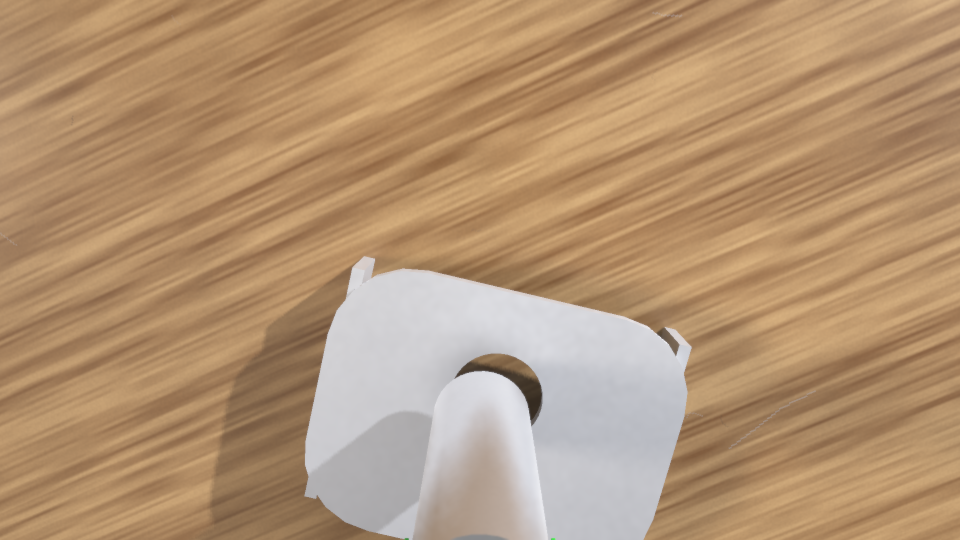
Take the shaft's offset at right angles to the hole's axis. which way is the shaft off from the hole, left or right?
left
